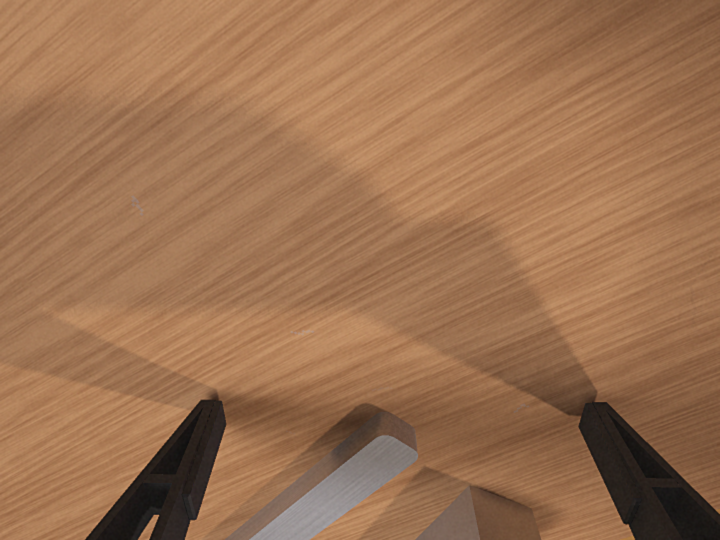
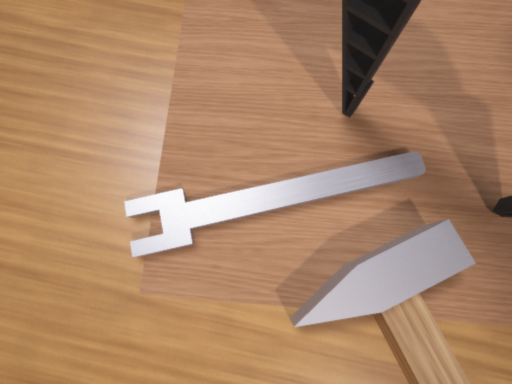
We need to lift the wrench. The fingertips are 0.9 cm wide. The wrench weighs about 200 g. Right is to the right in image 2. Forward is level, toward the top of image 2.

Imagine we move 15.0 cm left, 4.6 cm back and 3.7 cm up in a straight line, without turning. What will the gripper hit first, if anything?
The hammer
